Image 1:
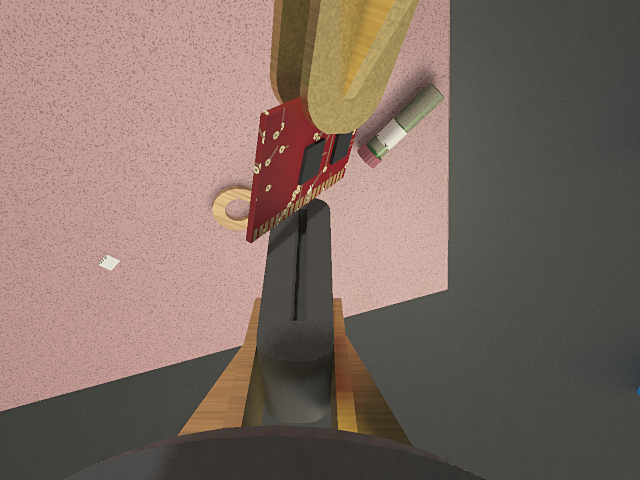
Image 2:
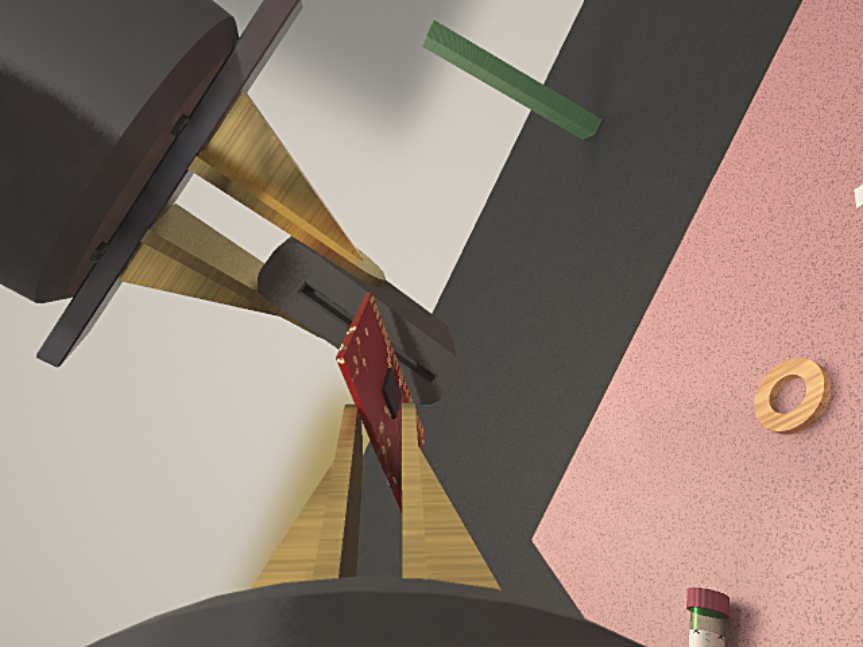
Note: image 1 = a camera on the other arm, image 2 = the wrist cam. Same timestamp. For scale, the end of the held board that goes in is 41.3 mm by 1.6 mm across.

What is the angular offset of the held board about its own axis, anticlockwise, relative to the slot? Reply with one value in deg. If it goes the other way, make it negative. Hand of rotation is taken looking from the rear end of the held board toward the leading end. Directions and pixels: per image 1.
-35

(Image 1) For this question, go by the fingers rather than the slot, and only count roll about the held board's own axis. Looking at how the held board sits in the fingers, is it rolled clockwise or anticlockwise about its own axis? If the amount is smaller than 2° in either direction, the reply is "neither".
anticlockwise

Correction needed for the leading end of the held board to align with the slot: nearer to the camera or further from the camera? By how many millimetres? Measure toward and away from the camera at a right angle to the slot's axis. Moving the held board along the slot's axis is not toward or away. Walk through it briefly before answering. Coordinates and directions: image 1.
Image 1: leading end at (300, 205), slot at (301, 255)
Image 2: leading end at (396, 366), slot at (370, 335)
Let g be the gap along the axis, d the offset away from image 1's camera, and s the offset to the right in image 1
s ≈ 0.0 mm
In image 1 it looks 13.2 mm out along the axis: 0.72 g + 0.69 d = 13.2
In image 2 it looks 7.7 mm across the axis (right is positive): 0.9 d - 0.43 s = 7.7
Solving: g = 10.1 mm, d = 8.6 mm
So: 8.6 mm nearer

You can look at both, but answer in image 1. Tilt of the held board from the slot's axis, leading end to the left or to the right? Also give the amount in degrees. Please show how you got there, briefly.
Leading end at (300, 205)
20 mm back along its center line: (314, 139)
If it were straight, that would be at (298, 137)
The difference has a component of 15.5 px to the right
At about 4.26 px/mm, that's 15.5 / 4.26 = 3.6 mm
Its rear end leans asin(3.6 / 20) = 10° that way, so its leading end points to the left
So: 10° left
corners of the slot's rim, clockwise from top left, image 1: (299, 207), (307, 207), (303, 318), (293, 318)
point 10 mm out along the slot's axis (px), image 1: (300, 226)
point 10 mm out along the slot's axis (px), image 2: (368, 348)
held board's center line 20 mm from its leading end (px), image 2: (385, 411)
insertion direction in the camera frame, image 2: [-0.05, -0.29, 0.96]
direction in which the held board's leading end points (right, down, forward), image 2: [0.07, -0.42, 0.91]
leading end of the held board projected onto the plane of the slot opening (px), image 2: (397, 353)
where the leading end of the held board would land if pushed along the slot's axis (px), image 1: (300, 234)

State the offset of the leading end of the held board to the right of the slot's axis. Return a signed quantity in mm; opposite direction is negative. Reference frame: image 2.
7.4

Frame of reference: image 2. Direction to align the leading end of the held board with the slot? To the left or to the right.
left

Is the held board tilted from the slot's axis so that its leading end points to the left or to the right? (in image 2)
right
